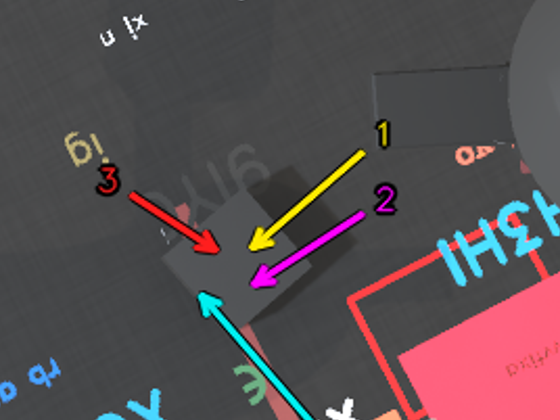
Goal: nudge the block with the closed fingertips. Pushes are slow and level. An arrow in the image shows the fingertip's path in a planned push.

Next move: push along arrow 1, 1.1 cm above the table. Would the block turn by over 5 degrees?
No.
